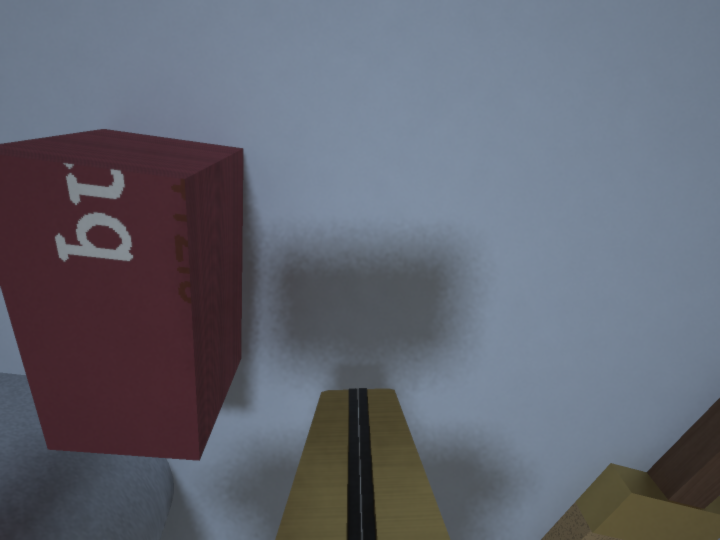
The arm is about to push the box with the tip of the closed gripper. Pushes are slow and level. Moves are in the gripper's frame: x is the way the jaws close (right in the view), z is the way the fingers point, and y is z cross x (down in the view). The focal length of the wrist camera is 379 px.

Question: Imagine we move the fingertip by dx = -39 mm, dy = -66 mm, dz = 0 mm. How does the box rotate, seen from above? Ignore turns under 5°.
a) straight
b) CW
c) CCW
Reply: c

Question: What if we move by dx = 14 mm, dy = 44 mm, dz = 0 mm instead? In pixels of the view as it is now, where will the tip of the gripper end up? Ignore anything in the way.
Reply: (406, 507)

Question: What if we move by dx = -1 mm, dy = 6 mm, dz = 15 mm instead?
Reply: (355, 377)
